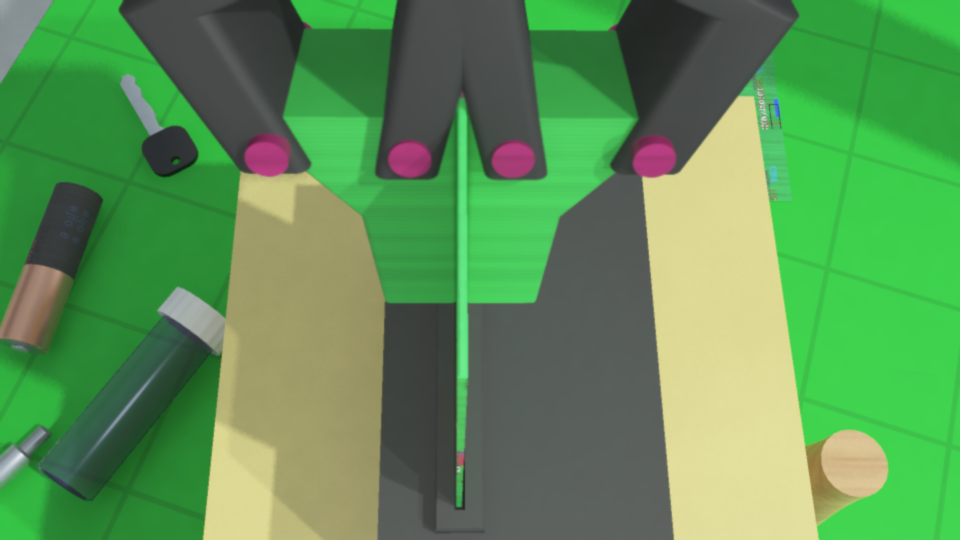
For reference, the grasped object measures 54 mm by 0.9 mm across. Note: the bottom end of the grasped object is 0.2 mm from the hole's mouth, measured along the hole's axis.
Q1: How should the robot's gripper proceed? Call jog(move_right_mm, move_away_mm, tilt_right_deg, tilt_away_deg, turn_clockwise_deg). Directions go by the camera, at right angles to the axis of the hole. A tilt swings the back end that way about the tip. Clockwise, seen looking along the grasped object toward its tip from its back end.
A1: jog(0.1, 0.0, 0, 0, 0)
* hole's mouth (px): (459, 361)
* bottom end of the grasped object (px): (458, 361)
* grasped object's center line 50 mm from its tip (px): (460, 258)
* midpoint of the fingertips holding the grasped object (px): (460, 252)
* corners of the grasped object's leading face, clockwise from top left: (456, 238), (460, 238), (461, 499), (456, 499)
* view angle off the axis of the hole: 17°
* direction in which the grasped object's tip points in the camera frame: [-0.03, 0.38, 0.92]
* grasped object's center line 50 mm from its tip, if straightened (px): (459, 258)
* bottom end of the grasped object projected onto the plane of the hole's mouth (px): (458, 361)
